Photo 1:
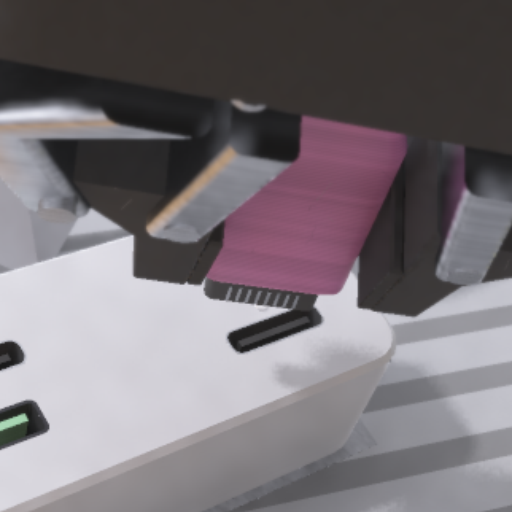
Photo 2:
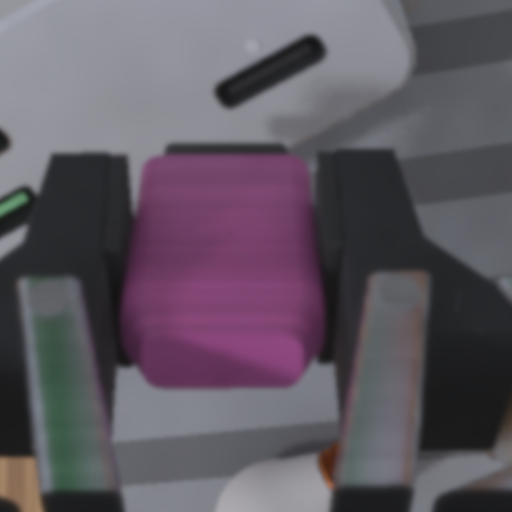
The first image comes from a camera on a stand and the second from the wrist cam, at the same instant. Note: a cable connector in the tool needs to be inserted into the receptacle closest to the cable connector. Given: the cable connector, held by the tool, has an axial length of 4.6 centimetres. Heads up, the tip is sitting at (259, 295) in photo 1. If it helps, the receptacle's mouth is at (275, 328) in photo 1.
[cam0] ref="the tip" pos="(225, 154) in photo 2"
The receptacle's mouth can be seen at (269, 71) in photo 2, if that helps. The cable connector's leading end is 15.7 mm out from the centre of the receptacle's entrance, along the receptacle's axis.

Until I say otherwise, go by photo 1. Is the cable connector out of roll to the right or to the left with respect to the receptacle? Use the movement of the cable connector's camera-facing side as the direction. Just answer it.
Left

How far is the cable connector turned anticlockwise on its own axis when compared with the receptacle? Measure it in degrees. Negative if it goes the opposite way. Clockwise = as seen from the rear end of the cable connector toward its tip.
-30.5

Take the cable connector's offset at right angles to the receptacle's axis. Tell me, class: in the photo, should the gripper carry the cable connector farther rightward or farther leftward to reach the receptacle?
It should carry it farther rightward.

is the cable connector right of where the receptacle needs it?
no

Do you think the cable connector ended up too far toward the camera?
Yes

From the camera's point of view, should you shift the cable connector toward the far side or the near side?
The far side

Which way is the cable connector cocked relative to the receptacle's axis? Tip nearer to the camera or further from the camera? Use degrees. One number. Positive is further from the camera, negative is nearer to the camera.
1.0

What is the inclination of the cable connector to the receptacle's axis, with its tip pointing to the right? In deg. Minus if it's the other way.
-0.1
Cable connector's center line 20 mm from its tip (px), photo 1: (289, 216)
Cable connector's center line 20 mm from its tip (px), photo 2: (224, 230)
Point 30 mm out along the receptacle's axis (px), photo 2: (276, 167)
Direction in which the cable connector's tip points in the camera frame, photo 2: [0.00, -0.47, 0.88]
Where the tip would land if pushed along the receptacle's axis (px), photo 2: (226, 105)
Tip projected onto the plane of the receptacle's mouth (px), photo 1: (237, 351)

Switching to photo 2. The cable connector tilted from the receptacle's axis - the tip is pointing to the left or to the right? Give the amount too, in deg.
0.3° right
